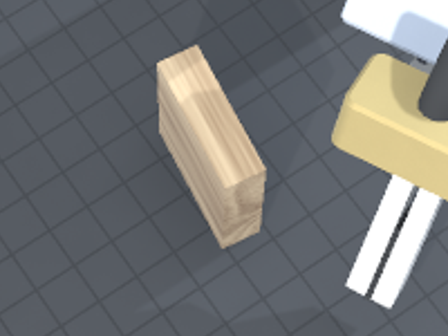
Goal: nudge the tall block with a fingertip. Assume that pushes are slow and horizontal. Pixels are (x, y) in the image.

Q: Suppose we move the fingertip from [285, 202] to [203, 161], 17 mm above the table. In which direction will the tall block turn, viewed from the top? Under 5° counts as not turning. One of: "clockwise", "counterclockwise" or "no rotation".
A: clockwise
